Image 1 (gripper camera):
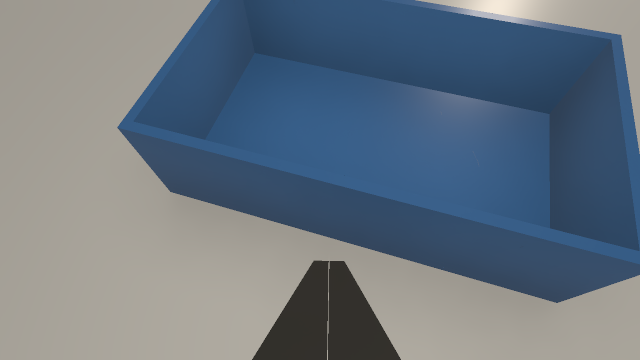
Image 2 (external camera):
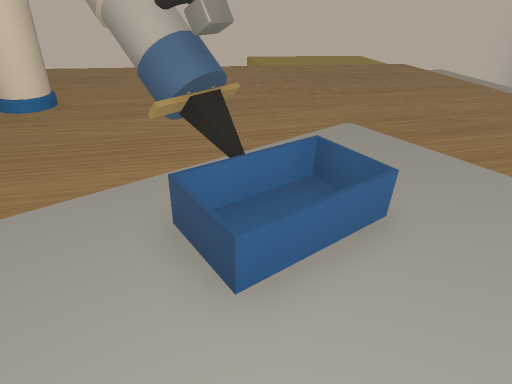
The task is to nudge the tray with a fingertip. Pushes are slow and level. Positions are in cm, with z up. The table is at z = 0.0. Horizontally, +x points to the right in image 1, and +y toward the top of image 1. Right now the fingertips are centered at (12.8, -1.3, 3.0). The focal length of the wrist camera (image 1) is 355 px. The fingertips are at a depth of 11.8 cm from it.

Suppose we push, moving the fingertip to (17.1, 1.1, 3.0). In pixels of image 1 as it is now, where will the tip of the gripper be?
(447, 202)

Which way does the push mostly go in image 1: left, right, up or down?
right

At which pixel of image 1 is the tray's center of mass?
(376, 129)

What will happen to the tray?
It slides, and turns counterclockwise by about 10° (seen from above).

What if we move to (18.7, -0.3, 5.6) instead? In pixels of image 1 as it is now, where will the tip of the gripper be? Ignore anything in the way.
(539, 206)

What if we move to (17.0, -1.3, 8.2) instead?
(537, 197)

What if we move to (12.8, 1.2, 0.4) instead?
(327, 228)

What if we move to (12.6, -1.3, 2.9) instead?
(324, 270)

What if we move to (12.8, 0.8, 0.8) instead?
(328, 233)
